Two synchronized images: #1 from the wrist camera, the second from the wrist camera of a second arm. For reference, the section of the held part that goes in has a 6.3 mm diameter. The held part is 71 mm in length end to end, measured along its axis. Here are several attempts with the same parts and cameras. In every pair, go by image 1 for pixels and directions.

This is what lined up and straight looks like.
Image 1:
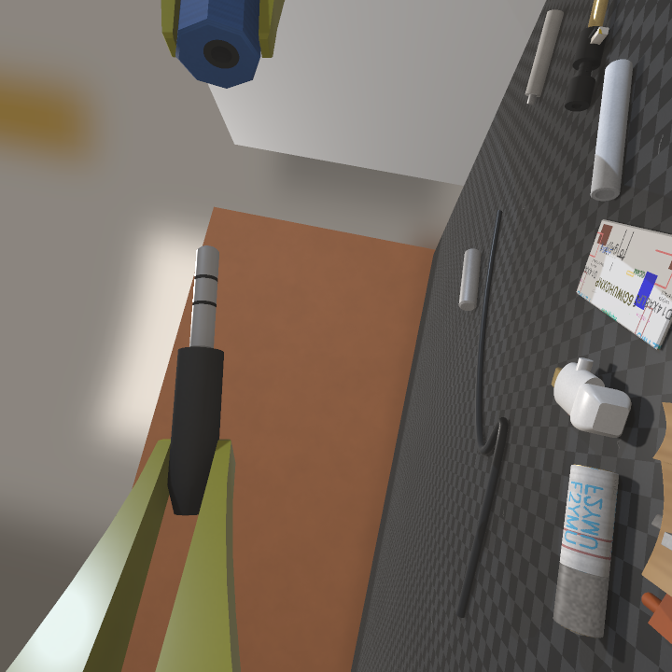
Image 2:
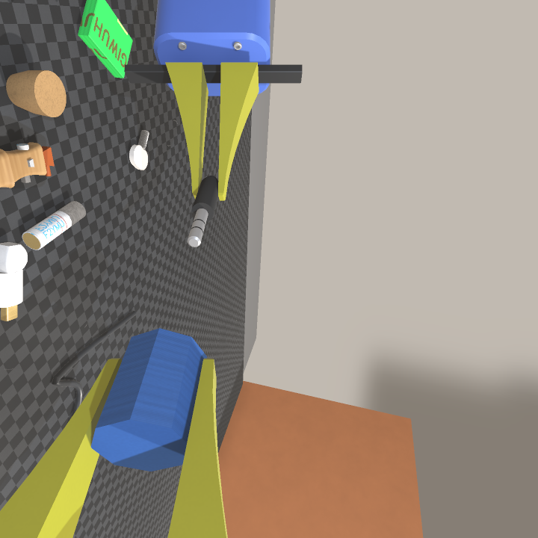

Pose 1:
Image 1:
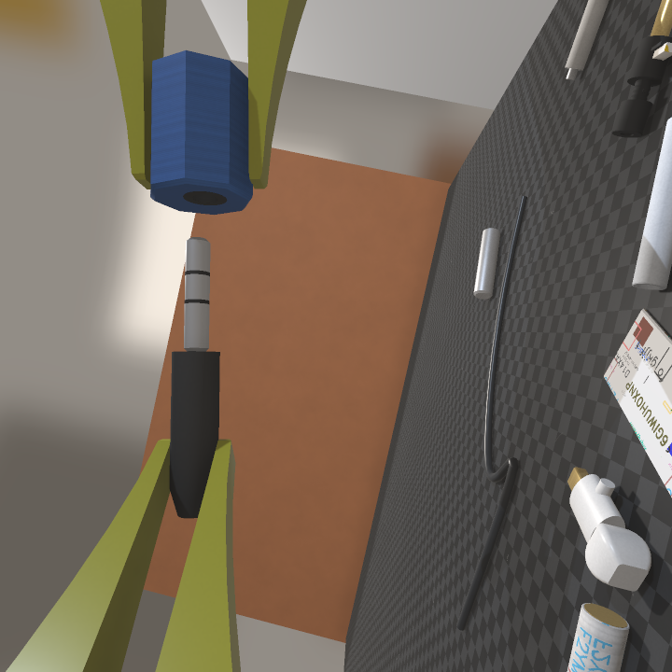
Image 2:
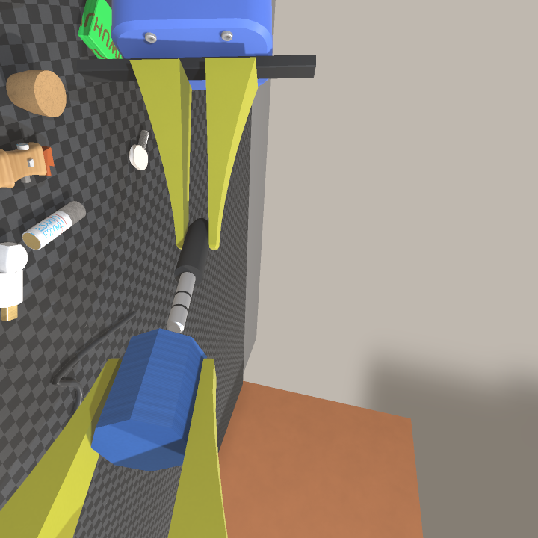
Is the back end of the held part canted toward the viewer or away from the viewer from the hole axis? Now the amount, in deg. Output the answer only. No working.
Toward, 2°

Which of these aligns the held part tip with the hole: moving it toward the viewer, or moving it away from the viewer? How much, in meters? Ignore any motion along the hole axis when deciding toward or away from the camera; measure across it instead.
Toward, 0.0014 m
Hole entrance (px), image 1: (205, 198)
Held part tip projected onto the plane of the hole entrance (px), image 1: (198, 199)
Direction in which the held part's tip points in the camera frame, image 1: [0.00, -1.00, 0.07]
